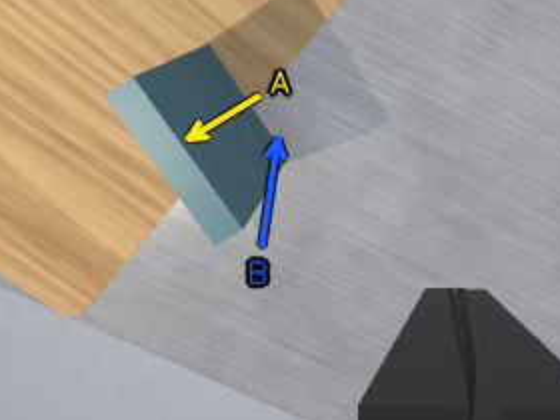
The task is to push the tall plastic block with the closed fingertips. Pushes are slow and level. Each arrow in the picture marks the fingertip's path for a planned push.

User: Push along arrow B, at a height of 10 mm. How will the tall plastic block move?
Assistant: It slides, and turns counterclockwise by about 35° (seen from above).
